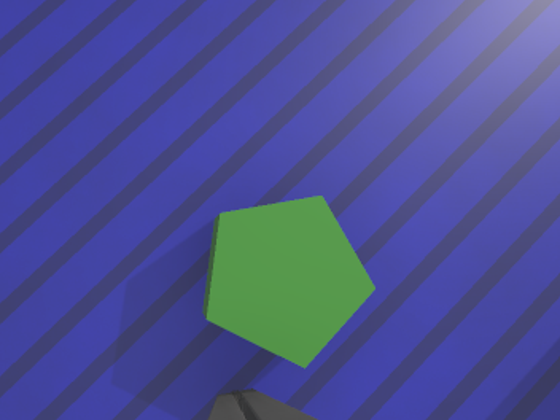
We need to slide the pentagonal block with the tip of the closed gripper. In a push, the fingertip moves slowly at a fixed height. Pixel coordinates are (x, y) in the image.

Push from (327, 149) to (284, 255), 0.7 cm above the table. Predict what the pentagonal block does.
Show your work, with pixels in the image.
In the image, it goes mostly down.
The center of mass is at (278, 274).
The push's line passes through the center of mass.
Pushing down, through the center of mass, slides it with almost no turn.
Answer: It slides along with almost no turn.
